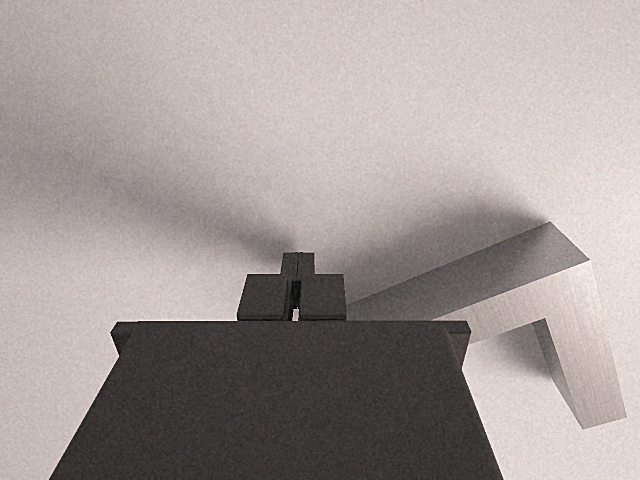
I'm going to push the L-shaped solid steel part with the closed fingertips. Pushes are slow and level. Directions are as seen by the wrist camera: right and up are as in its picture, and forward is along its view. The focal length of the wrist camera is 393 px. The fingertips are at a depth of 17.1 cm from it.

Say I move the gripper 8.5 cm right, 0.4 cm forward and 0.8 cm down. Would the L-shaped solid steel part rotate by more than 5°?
No.

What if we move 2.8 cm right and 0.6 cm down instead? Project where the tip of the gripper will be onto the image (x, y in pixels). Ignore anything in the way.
(363, 278)

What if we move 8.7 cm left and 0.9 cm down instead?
(98, 286)
